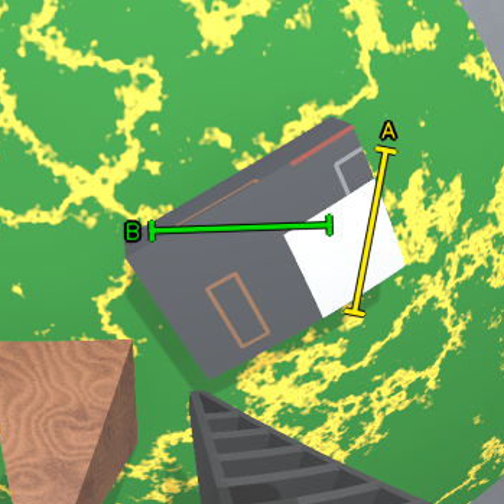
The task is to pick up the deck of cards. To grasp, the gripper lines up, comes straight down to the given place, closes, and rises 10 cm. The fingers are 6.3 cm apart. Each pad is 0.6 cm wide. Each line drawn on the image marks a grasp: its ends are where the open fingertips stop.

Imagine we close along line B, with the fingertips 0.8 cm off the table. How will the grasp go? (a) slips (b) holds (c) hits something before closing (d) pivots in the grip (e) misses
c
